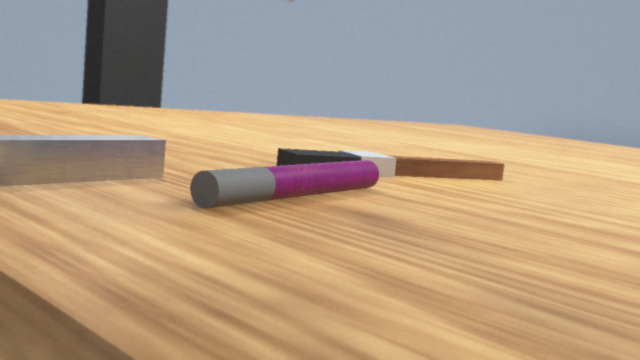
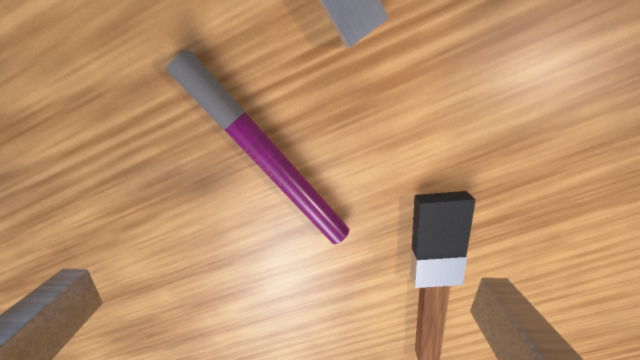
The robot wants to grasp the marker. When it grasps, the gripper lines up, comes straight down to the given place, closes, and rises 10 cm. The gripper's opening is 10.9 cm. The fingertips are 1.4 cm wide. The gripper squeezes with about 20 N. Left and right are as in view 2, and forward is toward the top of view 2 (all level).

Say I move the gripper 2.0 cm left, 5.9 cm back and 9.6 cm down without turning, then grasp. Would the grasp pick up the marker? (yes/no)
no

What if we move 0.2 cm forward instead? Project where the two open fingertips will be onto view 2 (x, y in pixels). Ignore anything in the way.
(93, 281) and (477, 289)

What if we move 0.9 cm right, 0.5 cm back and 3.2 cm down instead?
(183, 235) and (452, 240)

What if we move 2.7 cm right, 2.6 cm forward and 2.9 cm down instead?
(212, 165) and (532, 172)

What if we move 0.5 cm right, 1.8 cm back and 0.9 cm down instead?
(150, 304) and (464, 311)

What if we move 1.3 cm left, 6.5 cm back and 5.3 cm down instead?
(185, 297) and (375, 301)
